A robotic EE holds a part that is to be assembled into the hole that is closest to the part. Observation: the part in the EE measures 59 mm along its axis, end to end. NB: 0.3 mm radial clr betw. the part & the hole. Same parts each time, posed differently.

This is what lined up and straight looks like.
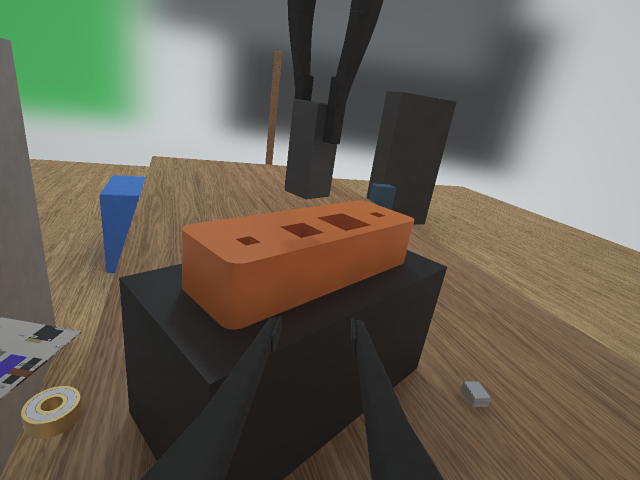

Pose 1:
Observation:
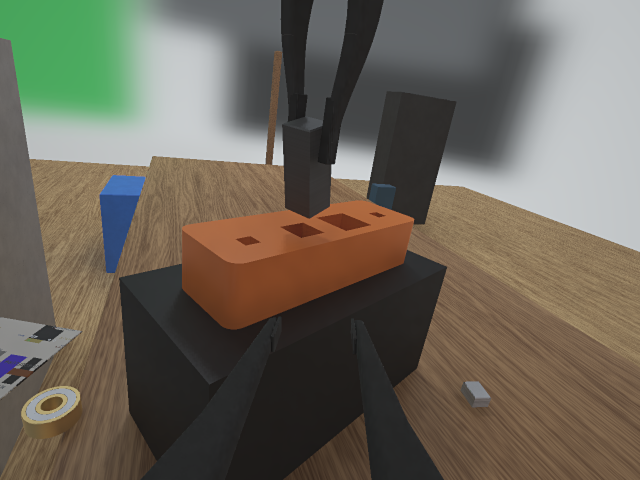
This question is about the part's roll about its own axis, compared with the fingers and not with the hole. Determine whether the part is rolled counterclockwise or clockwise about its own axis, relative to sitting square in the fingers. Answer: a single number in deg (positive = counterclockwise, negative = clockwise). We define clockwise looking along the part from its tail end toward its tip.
6
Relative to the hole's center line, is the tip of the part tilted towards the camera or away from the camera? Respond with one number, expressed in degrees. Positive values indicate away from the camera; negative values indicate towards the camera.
13
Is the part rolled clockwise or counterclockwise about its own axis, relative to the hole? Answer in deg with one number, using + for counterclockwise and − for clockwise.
7
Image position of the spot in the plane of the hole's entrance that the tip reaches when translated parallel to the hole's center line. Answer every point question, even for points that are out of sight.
x=304, y=229
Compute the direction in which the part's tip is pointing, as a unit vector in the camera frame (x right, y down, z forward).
[-0.02, 0.82, 0.57]
